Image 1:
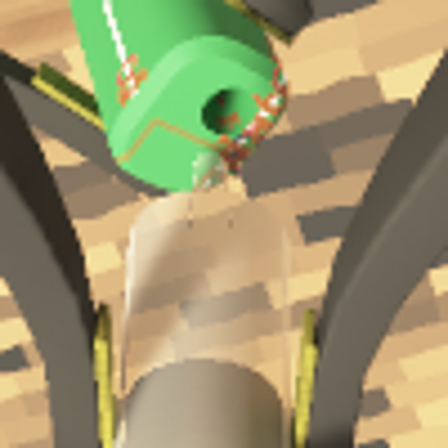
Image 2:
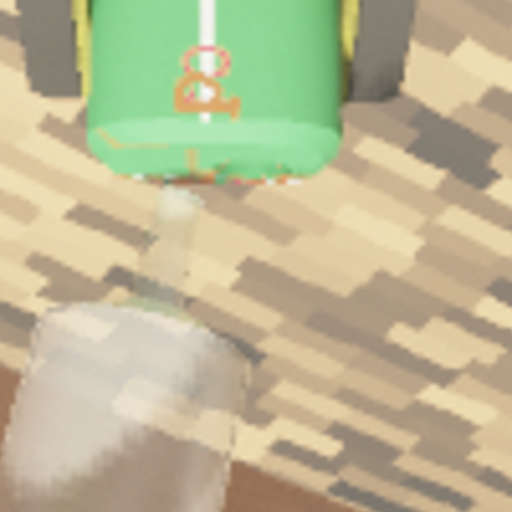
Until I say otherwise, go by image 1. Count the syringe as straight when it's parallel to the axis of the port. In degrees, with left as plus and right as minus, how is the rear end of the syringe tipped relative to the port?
+15°

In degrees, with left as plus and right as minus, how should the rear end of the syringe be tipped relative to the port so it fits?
-15°

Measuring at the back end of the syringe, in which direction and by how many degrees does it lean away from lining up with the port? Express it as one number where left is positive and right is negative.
+15°

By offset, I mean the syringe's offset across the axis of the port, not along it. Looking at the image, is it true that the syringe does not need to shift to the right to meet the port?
No

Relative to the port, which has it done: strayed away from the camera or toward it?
away

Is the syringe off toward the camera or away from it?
away

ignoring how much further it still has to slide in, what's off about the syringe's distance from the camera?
it's too far
